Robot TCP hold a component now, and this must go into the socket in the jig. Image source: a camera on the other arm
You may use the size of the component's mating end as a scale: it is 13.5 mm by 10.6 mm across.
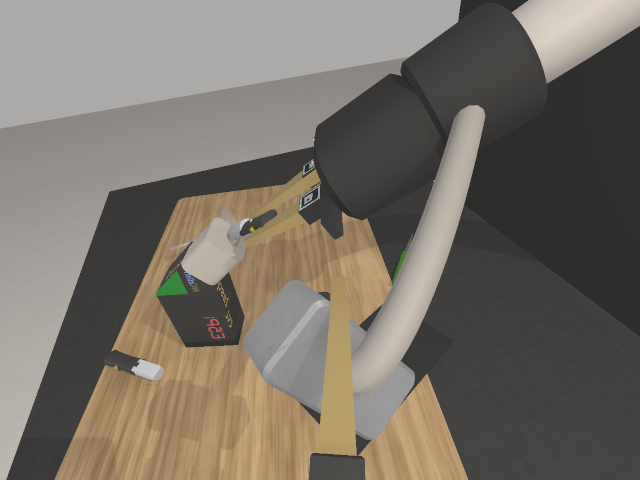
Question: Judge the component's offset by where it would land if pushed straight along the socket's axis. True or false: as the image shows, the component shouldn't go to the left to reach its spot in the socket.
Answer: True
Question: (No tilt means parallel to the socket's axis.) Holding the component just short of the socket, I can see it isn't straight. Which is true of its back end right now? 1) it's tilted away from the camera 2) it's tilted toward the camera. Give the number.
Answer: 2
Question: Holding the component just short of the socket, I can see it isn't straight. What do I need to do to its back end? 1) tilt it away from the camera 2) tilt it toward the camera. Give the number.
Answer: 1
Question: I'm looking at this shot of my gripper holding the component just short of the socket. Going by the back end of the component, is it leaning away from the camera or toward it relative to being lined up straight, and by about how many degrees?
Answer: Toward the camera, 32°
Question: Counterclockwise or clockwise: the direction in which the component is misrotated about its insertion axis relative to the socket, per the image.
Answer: clockwise
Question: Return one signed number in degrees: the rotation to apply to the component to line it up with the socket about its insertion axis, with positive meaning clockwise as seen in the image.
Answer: -10
